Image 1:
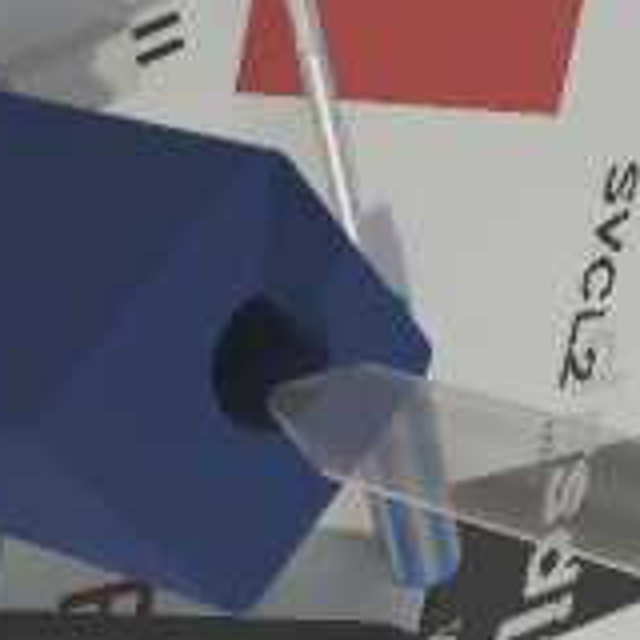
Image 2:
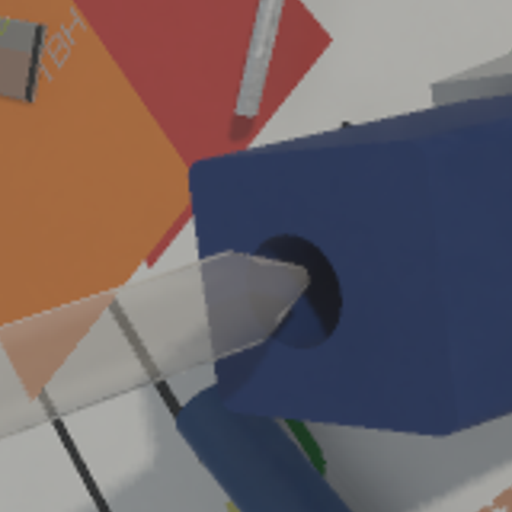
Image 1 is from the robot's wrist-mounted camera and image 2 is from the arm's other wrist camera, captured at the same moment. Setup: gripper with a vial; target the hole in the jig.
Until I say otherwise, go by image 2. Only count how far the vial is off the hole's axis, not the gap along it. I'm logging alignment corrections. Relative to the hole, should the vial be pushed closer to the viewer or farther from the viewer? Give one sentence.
It should be pushed farther from the viewer.
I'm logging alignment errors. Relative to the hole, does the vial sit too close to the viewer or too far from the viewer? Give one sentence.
It sits too close to the viewer.
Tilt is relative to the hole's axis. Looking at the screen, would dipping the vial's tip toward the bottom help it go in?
Yes
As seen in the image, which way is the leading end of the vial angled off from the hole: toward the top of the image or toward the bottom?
top
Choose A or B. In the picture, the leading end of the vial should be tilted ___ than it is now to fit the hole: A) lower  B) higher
A
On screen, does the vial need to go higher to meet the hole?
No
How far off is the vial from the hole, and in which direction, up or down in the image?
1.5 mm up
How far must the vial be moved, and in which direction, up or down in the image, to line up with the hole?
1.5 mm down
